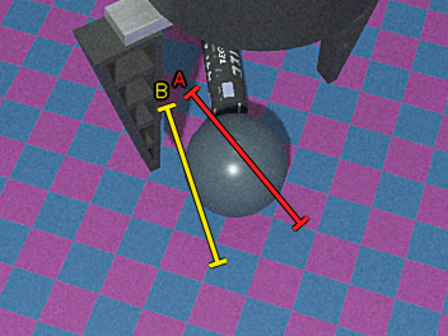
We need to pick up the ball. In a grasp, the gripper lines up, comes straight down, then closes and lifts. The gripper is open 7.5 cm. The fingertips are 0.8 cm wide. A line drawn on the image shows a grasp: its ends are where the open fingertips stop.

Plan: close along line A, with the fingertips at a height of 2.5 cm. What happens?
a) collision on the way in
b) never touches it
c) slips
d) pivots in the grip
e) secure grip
e
